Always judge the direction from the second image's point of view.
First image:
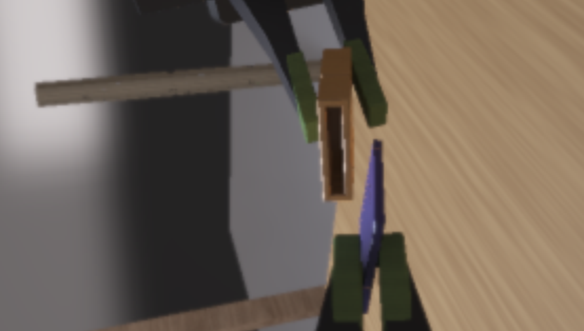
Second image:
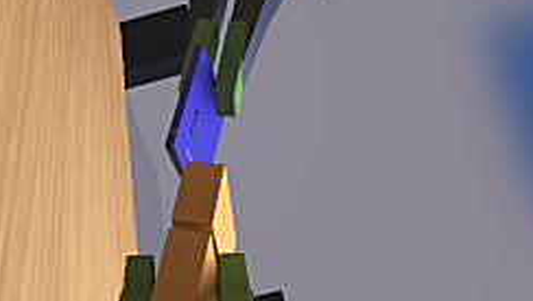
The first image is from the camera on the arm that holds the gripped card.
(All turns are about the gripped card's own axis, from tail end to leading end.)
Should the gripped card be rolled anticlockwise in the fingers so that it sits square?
no
